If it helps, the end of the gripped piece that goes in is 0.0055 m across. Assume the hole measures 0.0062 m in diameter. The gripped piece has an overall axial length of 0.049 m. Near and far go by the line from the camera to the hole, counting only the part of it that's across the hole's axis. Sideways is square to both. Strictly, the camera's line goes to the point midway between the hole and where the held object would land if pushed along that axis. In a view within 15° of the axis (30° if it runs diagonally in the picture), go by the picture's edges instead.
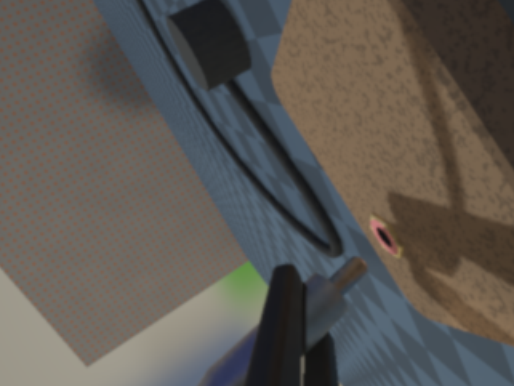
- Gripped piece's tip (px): [362, 262]
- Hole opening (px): [384, 237]
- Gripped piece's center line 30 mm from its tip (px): [270, 349]
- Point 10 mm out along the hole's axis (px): [352, 259]
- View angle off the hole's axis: 72°
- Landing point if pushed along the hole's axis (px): [386, 245]
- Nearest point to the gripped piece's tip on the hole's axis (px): [359, 254]

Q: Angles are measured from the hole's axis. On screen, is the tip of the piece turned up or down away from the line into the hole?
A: up

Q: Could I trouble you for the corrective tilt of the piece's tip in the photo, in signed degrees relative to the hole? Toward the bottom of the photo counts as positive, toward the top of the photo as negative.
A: +7°

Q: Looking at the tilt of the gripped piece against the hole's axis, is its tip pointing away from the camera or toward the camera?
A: Away

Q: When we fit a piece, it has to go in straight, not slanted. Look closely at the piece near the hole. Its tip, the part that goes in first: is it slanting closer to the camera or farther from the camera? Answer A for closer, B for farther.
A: B

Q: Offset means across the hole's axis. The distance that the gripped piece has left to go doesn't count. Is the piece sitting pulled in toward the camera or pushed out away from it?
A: Pushed out away from the camera, 2 mm.

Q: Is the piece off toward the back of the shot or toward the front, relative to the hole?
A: Toward the back
